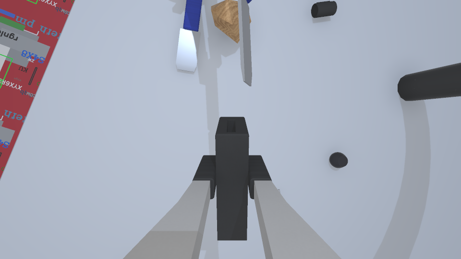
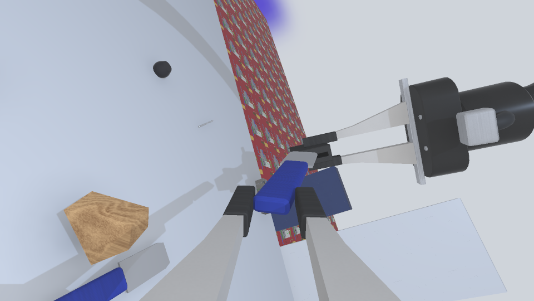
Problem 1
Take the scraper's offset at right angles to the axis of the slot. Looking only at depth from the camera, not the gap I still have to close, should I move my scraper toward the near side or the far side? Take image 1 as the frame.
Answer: Toward the near side.

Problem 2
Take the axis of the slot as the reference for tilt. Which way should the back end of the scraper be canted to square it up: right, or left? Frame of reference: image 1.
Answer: It should be canted right.

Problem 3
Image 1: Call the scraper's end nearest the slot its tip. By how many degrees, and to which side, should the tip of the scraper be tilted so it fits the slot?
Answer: 3° to the left

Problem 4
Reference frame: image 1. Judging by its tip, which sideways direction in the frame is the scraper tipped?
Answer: Right

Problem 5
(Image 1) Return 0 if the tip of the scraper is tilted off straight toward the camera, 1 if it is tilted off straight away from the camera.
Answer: 0

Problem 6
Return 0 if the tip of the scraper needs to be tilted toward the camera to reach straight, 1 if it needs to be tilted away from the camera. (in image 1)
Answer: 1

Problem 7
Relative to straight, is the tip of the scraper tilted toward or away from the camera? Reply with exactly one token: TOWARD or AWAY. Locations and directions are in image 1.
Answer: TOWARD

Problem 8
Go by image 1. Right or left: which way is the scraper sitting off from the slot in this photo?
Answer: right
